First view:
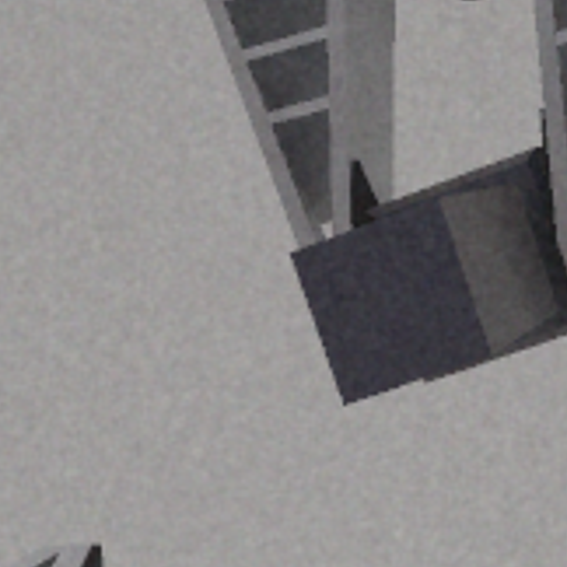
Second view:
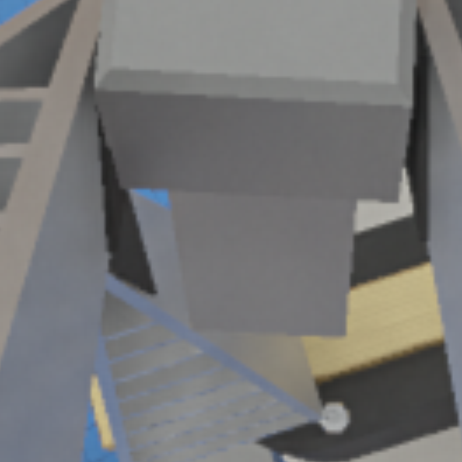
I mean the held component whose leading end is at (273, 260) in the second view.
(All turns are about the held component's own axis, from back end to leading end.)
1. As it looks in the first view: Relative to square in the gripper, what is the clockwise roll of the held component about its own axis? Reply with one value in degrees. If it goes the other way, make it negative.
-5

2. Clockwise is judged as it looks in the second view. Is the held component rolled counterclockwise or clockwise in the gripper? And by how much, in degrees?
Clockwise, 5°

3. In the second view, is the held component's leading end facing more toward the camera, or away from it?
Away

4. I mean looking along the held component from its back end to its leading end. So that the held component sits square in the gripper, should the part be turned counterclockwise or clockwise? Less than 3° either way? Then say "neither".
Counterclockwise

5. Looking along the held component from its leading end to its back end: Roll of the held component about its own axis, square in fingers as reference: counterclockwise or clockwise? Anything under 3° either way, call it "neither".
Counterclockwise
